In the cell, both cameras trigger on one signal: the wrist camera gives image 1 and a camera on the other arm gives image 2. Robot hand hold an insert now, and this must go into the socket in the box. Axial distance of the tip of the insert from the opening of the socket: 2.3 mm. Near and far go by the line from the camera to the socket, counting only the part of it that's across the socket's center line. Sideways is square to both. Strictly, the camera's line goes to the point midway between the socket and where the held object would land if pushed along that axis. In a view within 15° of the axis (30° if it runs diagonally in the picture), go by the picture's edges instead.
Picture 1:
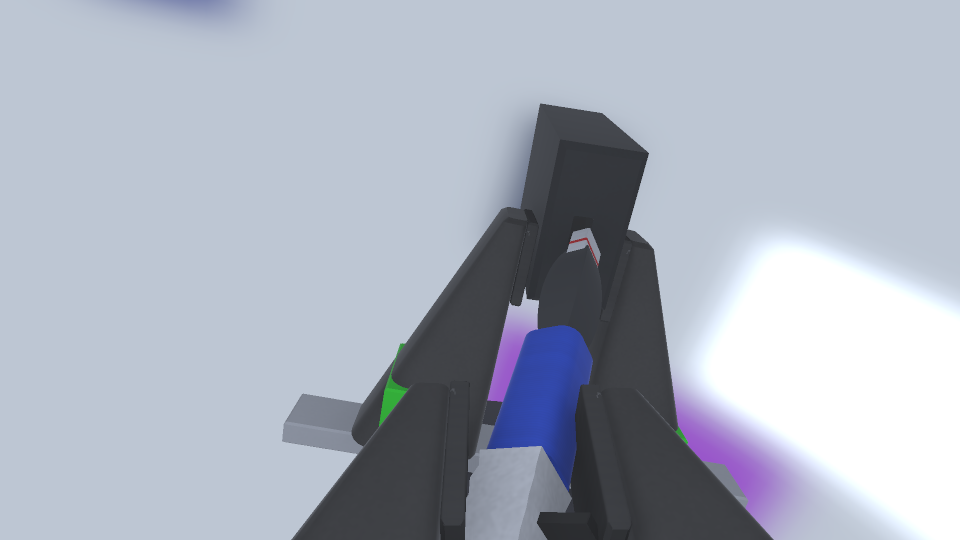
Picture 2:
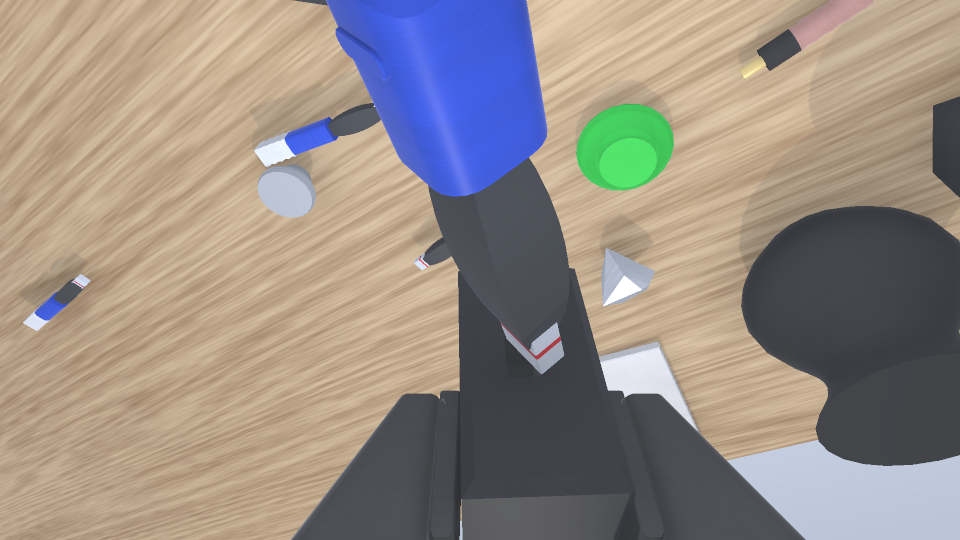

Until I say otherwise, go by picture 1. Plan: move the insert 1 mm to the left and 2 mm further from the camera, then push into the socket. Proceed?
Not yet. That move goes the wrong way. Tilt the insert's rear end 19° to the right and 3° nearer to the camera, pivoting on its leading end. Turn it 33° clockwise, as seen from its rear end. Move the insert 1 mm to the left and 2 mm nearer to the camera. Then slide it straight in.
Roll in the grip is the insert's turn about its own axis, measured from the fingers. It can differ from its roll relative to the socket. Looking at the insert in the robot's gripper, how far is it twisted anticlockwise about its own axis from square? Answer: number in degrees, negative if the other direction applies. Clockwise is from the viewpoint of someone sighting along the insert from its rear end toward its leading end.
28
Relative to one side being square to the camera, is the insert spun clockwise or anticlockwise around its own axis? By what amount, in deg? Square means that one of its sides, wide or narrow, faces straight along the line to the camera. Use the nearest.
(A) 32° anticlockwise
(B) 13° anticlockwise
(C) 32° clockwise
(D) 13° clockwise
A
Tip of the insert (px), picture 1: (587, 242)
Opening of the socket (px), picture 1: (580, 233)
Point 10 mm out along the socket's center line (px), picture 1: (587, 252)
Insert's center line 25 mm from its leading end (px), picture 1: (566, 321)
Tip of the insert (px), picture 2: (535, 347)
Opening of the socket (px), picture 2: (522, 354)
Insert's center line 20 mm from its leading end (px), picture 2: (502, 243)
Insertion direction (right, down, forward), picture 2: [-0.01, 0.77, 0.64]
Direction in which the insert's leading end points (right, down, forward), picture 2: [0.23, 0.58, 0.79]
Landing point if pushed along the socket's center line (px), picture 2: (533, 360)
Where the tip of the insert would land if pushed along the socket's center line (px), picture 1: (585, 238)
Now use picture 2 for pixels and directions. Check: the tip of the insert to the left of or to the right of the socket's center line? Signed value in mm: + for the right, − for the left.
1
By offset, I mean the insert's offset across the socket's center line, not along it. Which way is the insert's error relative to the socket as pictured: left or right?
Right
